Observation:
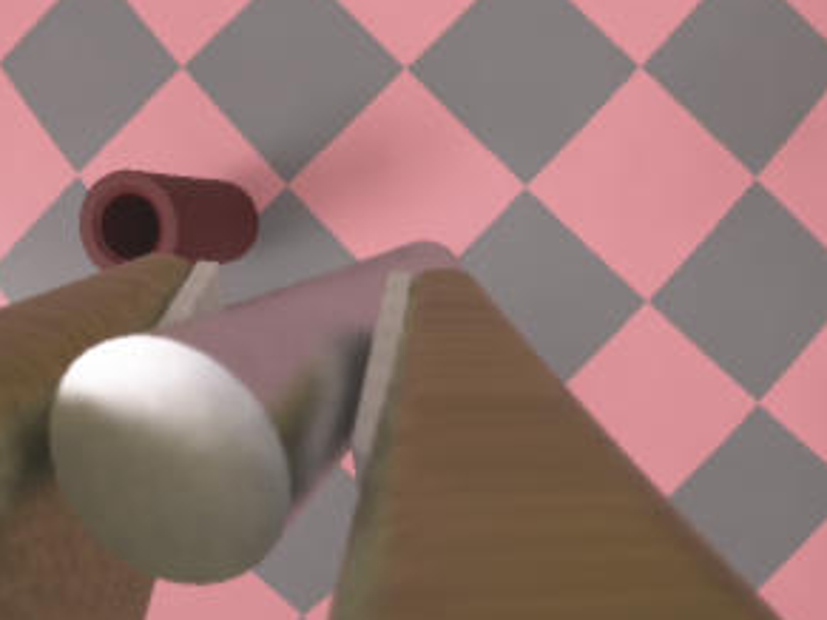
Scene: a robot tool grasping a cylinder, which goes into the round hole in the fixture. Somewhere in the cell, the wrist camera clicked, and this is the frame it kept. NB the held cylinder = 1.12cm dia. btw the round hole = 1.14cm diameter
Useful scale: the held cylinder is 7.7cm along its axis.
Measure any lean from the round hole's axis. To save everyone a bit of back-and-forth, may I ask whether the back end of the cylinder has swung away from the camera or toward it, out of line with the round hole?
Away

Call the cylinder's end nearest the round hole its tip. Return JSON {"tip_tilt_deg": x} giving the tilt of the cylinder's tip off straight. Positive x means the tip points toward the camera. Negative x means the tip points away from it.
{"tip_tilt_deg": 4}

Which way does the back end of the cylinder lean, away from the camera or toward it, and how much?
Away from the camera, 4 degrees.

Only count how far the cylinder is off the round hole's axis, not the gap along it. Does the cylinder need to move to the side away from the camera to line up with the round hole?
Yes

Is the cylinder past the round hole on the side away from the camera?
No

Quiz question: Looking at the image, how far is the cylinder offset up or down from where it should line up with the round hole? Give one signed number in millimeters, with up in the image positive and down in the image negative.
-17.9 mm

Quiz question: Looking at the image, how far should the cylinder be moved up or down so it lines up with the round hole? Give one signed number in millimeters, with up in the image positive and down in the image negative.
+17.9 mm
